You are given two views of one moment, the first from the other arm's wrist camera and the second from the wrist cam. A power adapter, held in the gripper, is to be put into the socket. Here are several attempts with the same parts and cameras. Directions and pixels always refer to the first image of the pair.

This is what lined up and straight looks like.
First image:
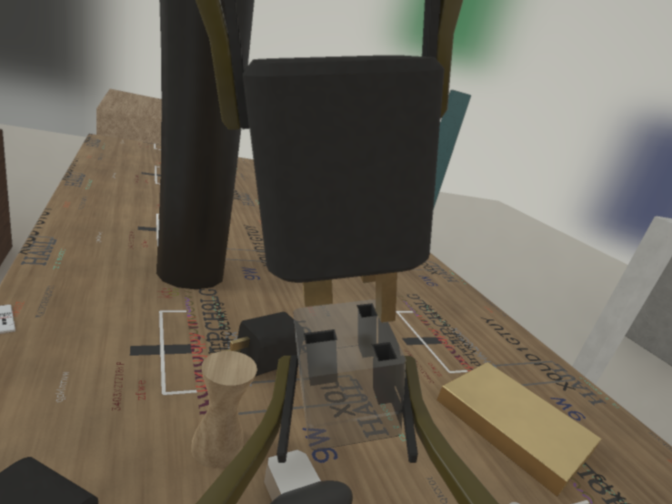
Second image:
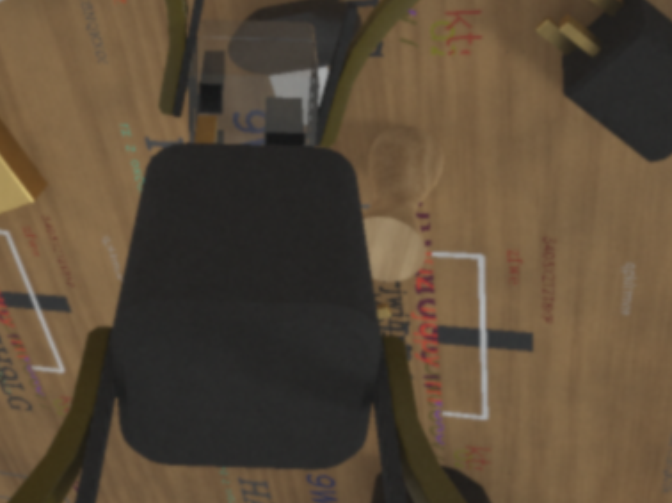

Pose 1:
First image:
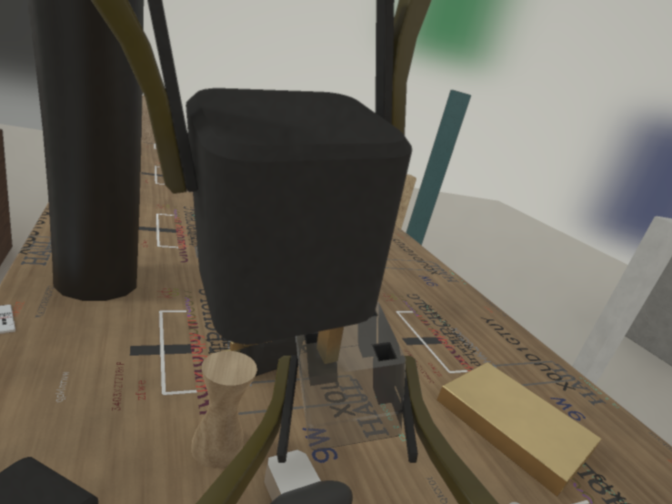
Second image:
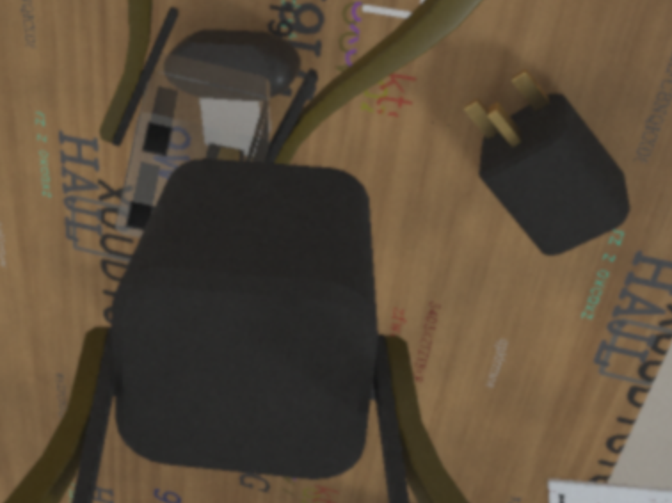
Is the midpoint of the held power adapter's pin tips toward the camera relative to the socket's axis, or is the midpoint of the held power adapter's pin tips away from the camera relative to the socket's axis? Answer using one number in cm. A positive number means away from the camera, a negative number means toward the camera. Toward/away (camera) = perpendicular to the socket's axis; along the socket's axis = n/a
-0.4
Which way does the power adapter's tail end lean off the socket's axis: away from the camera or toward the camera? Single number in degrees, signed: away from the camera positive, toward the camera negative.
-9
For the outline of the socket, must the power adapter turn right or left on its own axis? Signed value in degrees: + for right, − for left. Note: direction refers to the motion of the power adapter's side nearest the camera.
-13
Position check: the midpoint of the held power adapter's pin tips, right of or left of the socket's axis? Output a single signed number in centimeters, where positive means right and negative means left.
-1.8
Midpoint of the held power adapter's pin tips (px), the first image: [282, 335]
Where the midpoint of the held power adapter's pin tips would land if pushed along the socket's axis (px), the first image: [284, 345]
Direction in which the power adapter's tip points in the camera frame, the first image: [-0.14, 0.80, 0.58]

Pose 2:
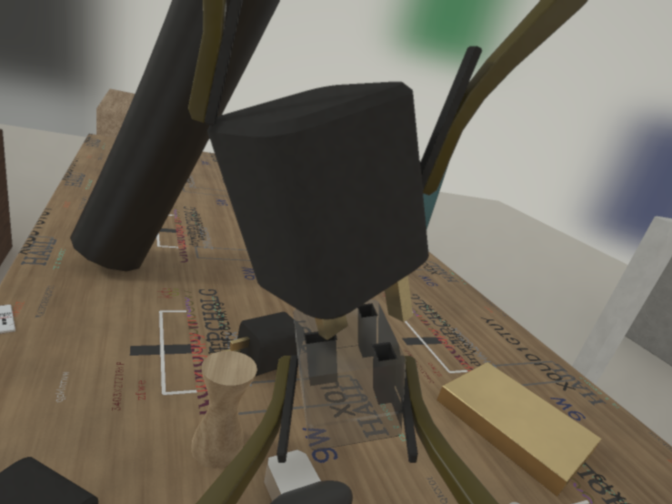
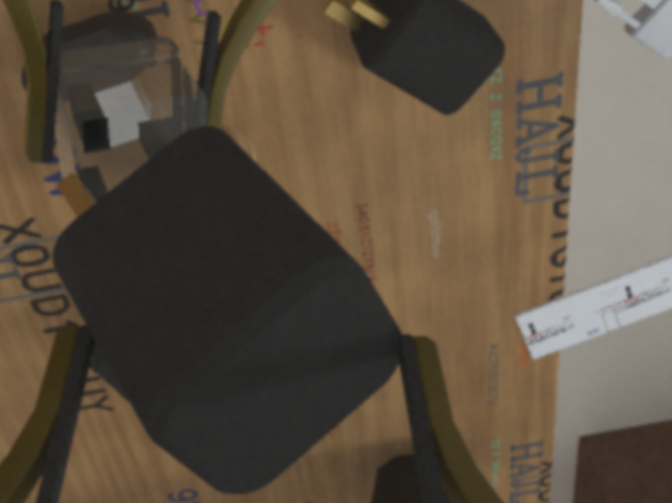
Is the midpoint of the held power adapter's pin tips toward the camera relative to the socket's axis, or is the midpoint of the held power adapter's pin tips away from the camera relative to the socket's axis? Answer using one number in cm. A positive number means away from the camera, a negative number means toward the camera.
+0.1
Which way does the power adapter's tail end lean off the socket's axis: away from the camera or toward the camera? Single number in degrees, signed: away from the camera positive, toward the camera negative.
-1
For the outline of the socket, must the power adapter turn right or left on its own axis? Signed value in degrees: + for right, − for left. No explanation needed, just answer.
-29
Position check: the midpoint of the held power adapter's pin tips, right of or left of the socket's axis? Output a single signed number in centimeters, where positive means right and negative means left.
+0.3
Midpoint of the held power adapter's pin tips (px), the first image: [352, 319]
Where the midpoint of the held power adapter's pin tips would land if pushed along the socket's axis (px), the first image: [353, 330]
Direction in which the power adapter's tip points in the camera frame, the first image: [0.18, 0.85, 0.49]

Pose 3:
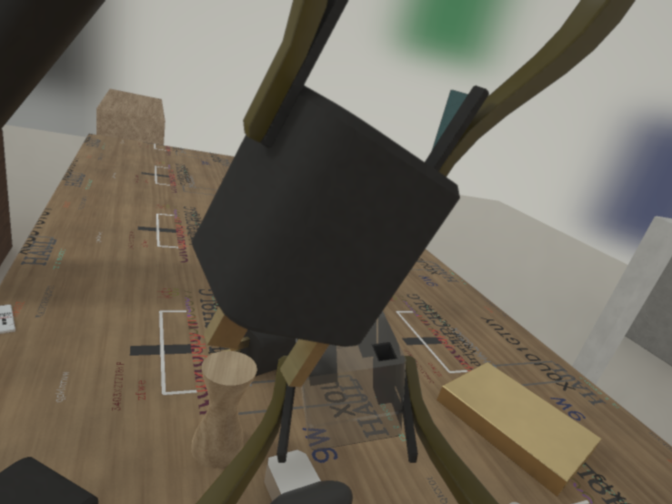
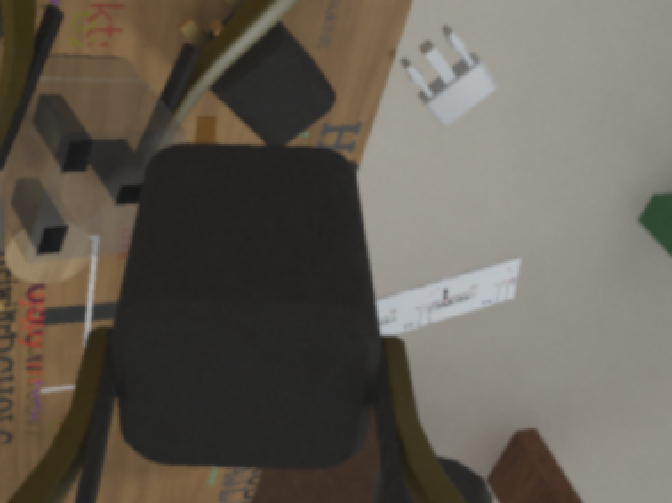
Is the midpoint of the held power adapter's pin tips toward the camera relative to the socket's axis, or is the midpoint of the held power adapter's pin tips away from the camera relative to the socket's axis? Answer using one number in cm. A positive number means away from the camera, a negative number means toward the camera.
-1.2
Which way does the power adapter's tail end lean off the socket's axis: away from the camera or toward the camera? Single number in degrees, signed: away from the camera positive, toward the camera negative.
+4
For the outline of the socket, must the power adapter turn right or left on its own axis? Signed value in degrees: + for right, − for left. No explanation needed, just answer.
-20
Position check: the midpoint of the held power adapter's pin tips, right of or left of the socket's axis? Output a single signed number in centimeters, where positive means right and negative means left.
-2.8
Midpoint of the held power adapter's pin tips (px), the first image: [245, 347]
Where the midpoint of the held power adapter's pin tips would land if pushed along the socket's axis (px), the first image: [249, 370]
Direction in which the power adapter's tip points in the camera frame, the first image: [-0.52, 0.81, 0.27]

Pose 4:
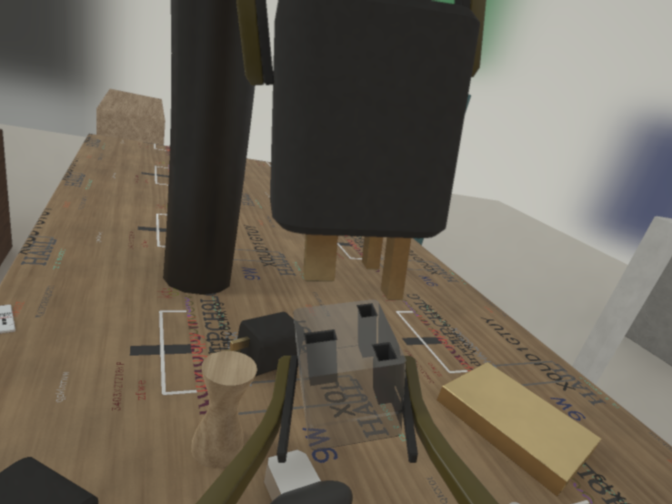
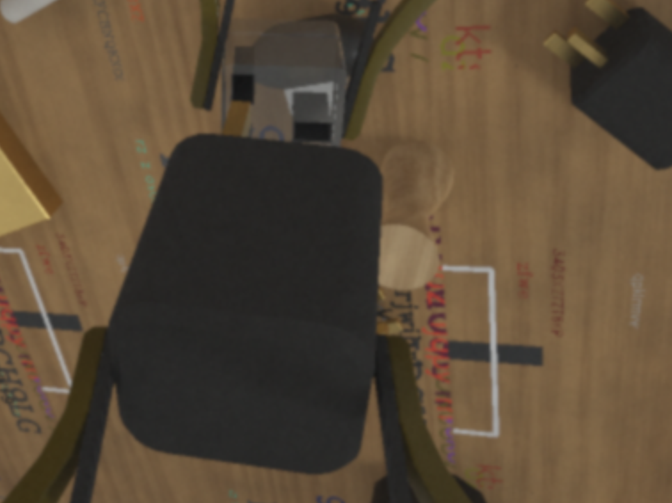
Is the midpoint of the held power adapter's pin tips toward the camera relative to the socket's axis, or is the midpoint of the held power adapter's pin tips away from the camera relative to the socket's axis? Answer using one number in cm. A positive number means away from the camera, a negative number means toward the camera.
-0.5
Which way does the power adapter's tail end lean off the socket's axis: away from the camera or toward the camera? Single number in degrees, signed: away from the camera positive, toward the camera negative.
+8
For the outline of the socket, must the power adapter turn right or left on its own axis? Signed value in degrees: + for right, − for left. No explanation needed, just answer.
0
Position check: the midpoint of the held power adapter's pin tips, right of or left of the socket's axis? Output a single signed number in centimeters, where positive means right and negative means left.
+0.1
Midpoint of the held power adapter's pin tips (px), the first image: [346, 279]
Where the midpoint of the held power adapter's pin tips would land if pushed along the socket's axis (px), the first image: [347, 343]
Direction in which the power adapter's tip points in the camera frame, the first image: [-0.09, 0.94, 0.34]
